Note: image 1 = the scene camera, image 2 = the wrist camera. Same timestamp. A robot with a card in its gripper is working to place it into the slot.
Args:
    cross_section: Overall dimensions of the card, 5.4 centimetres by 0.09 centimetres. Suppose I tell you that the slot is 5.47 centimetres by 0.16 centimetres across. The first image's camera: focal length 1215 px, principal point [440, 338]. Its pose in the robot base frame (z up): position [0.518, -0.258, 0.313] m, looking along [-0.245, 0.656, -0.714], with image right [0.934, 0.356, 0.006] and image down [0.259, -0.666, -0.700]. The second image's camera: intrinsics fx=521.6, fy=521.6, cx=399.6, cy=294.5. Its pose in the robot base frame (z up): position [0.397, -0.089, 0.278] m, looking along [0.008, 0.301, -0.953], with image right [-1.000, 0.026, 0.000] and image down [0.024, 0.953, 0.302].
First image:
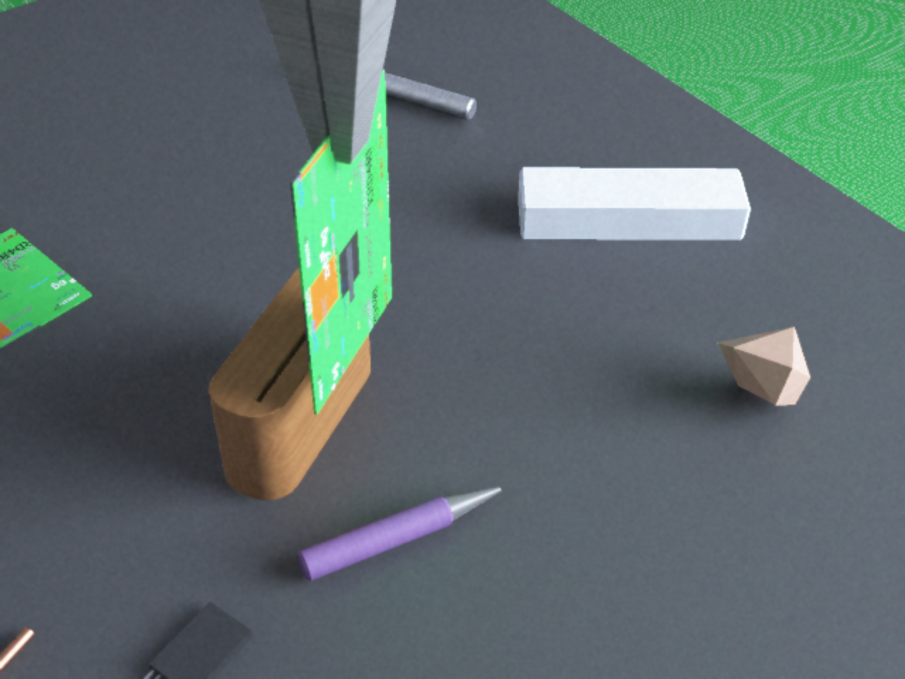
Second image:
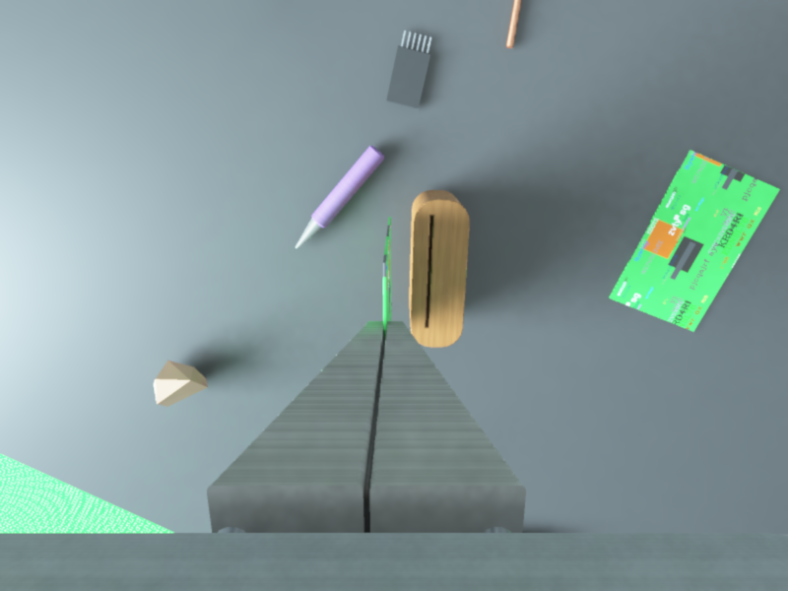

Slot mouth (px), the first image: [301, 340]
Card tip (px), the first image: [354, 353]
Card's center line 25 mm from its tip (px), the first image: [350, 294]
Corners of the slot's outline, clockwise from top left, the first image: [338, 286], [342, 287], [261, 399], [256, 398]
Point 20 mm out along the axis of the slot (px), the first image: [296, 294]
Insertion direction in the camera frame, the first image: [-0.01, 0.70, 0.71]
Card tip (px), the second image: [390, 274]
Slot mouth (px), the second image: [429, 273]
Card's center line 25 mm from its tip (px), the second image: [389, 289]
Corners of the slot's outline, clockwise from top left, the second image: [430, 216], [433, 216], [428, 326], [425, 326]
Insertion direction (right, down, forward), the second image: [0.00, -0.30, 0.95]
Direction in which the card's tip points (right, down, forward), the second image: [0.00, -0.30, 0.95]
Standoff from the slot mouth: 1 mm
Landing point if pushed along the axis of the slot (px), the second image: [390, 273]
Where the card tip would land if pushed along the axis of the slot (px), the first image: [354, 356]
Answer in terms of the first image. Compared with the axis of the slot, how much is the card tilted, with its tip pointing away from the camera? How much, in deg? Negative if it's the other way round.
0.0
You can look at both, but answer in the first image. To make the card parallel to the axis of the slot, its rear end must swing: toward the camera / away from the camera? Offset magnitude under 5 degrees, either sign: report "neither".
neither
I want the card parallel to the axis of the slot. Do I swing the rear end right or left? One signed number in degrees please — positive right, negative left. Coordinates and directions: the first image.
0.0
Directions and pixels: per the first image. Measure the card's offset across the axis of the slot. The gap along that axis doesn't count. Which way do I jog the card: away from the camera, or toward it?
away
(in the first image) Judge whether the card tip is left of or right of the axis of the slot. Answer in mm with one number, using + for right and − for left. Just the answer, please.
+16
